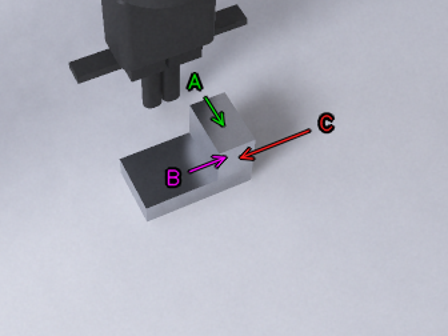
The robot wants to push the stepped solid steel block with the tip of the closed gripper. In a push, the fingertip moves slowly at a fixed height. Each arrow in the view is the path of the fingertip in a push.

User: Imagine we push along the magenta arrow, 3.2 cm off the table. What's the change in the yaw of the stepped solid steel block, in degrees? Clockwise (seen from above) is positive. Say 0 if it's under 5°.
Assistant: -27
